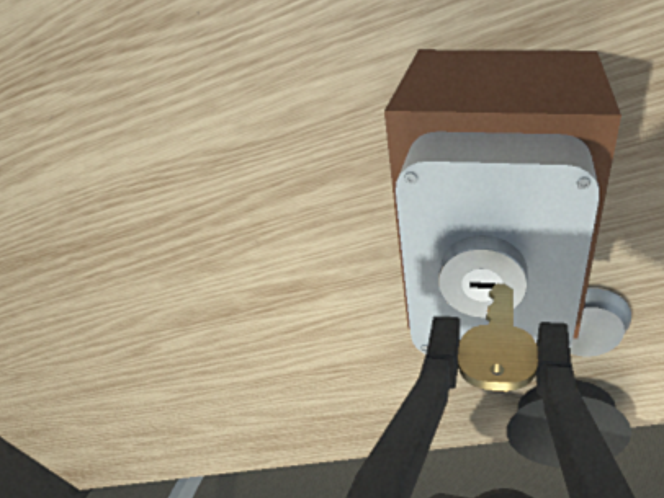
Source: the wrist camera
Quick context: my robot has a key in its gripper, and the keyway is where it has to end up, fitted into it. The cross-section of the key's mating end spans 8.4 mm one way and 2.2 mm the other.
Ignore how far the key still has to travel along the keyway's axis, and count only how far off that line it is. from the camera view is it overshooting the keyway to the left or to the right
to the right

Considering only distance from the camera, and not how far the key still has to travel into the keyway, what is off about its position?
It is too close to the camera
